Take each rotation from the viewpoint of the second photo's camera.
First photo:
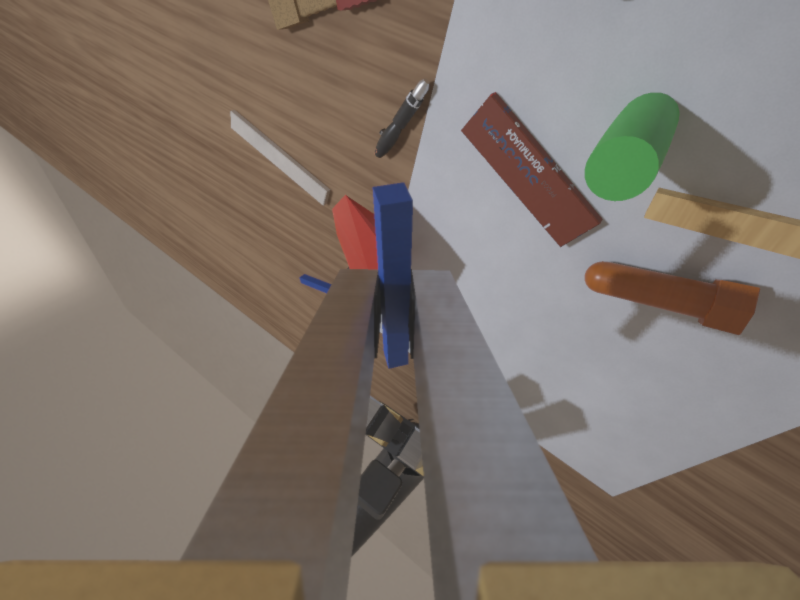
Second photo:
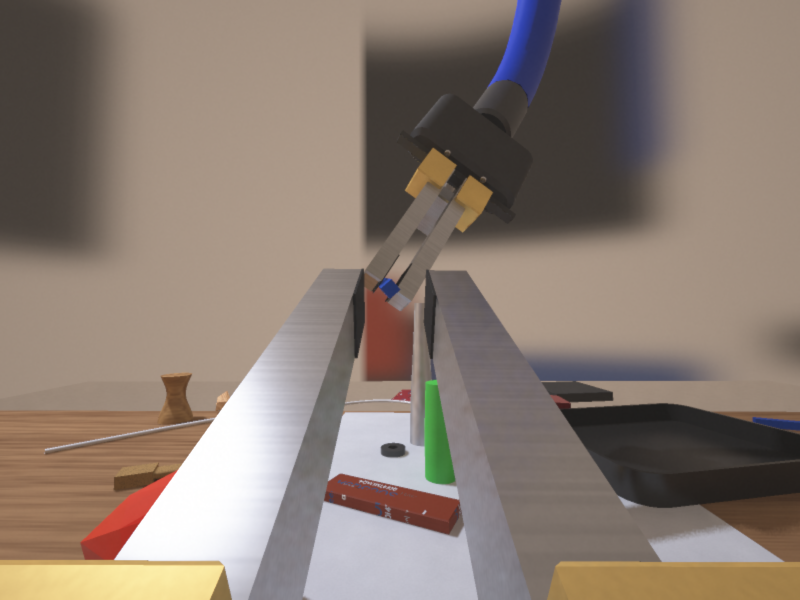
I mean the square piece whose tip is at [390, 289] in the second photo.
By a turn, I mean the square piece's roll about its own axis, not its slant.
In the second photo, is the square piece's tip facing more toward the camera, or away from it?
Toward
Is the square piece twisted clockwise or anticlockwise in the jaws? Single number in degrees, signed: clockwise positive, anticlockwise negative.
15
